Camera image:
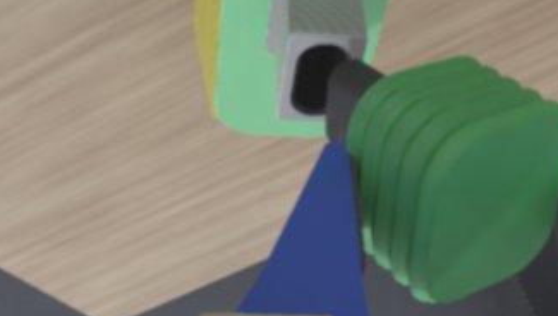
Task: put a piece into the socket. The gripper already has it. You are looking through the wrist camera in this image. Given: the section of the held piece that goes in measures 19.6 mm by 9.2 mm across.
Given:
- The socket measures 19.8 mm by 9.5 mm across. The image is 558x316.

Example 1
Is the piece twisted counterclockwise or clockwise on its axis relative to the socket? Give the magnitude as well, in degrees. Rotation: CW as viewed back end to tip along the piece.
clockwise, 1°
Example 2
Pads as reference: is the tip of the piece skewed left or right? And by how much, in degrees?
left, 30°
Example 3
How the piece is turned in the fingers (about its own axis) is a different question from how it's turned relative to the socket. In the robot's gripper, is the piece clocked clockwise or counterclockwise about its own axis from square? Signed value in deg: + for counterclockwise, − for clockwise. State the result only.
0
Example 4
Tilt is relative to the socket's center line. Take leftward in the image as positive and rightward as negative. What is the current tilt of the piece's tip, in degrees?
32°
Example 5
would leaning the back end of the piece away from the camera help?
yes
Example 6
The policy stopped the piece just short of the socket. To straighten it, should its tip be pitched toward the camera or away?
Its tip should be pitched toward the camera.
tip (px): (344, 101)
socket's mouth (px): (320, 81)
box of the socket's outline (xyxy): [294, 47, 346, 113]
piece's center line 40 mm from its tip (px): (487, 202)
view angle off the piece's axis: 46°
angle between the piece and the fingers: 36°
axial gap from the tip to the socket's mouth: 6.7 mm
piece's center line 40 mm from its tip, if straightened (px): (362, 275)
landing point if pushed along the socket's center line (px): (341, 77)
